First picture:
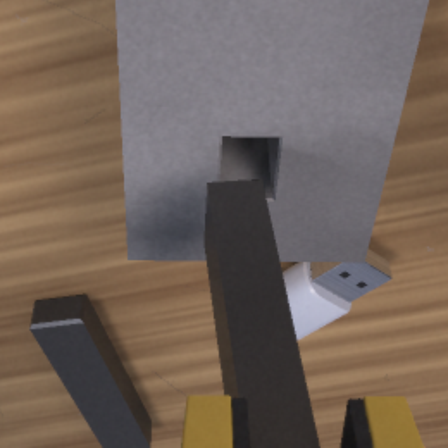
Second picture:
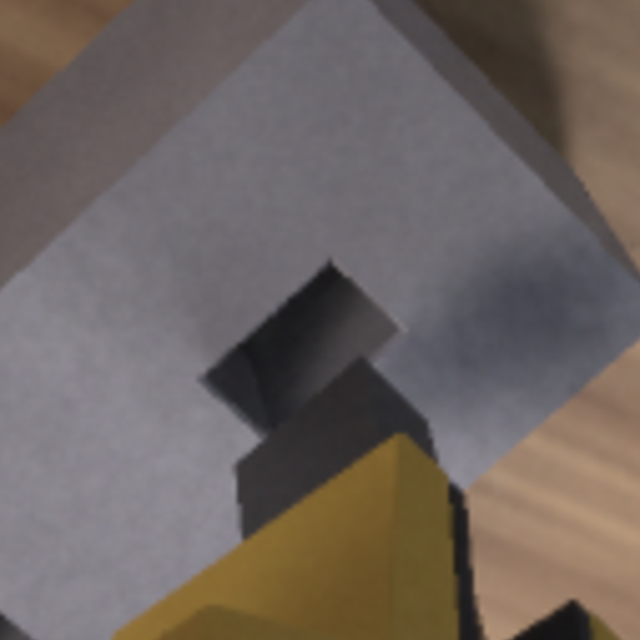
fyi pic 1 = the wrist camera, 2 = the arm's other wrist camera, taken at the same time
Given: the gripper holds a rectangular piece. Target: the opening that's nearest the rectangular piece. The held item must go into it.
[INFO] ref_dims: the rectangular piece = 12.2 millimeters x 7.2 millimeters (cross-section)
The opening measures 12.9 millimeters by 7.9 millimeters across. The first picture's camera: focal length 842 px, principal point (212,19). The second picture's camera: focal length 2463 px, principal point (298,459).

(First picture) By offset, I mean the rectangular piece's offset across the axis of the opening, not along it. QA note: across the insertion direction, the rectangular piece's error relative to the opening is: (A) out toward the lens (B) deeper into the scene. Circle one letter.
A

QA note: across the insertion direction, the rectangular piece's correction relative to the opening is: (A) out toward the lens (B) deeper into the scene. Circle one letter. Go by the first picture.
B

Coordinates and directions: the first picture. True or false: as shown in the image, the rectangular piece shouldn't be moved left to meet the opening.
True

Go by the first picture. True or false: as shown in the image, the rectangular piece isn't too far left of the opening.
False

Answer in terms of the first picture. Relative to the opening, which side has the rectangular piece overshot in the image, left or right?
Left

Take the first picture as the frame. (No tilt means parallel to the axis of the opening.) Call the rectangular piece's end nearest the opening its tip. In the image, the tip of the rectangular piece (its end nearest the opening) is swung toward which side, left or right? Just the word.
left

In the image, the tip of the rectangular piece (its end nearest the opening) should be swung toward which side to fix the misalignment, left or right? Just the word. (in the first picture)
right
